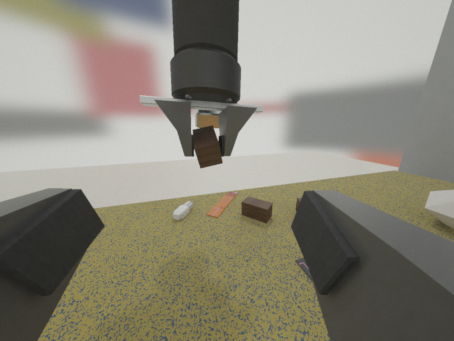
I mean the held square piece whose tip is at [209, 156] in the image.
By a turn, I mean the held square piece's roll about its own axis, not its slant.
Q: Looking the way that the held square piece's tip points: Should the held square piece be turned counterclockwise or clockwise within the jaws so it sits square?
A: counterclockwise
